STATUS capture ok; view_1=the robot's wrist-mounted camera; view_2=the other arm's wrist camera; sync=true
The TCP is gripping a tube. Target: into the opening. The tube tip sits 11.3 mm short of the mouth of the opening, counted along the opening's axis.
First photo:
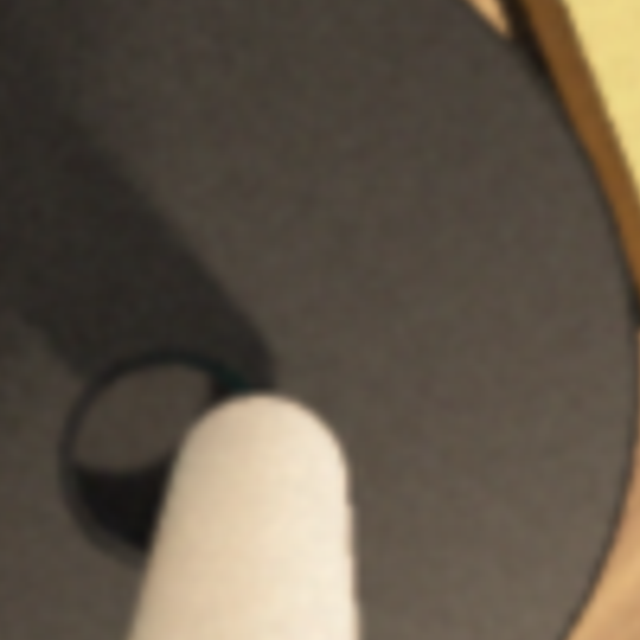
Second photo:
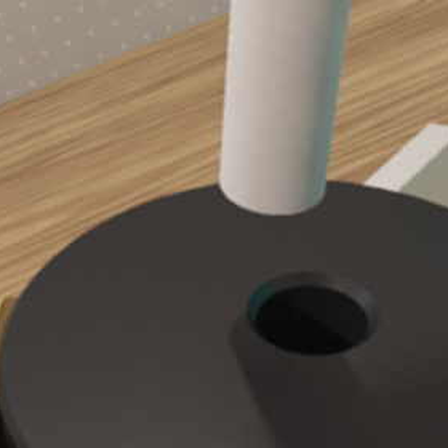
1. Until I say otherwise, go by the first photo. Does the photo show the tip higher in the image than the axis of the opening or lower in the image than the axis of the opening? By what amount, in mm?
higher, 0.2 mm
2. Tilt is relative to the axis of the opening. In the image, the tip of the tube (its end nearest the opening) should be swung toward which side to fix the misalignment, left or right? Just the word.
left
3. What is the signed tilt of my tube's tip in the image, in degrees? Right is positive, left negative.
3.6°
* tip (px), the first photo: (259, 484)
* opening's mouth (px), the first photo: (168, 462)
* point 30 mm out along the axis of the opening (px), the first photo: (191, 537)
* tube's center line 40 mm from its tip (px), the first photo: (248, 599)
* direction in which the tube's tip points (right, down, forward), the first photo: [0.02, -0.25, 0.97]
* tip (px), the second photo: (272, 183)
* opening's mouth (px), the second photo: (312, 311)
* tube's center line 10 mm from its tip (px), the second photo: (284, 64)
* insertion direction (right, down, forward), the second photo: [-0.04, 0.73, 0.68]
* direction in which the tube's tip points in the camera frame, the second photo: [-0.10, 0.71, 0.70]
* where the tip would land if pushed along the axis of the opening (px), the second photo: (268, 300)
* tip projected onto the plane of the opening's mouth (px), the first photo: (247, 458)
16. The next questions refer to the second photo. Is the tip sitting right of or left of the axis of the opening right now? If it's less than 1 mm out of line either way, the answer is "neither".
left
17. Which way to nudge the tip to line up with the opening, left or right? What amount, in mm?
right, 3.7 mm
